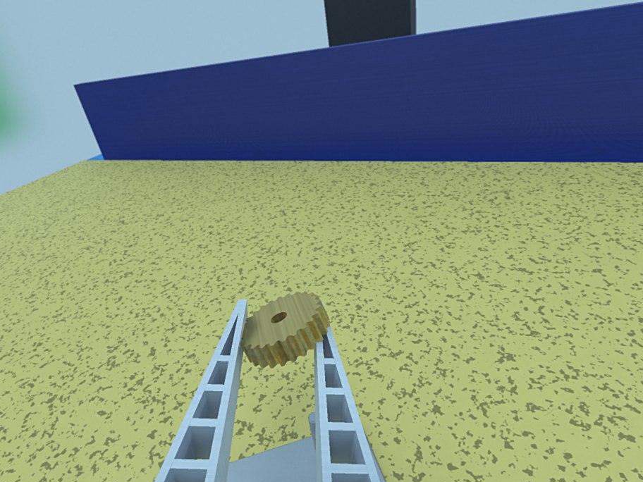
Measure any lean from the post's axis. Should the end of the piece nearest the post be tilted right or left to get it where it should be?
left
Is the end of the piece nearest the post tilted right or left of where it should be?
right
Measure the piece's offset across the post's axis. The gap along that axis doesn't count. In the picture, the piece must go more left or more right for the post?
More right
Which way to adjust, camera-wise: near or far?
Far.
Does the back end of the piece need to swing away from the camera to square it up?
No
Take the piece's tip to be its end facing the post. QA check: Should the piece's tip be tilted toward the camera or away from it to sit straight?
The tip should be tilted 12° away from the camera.
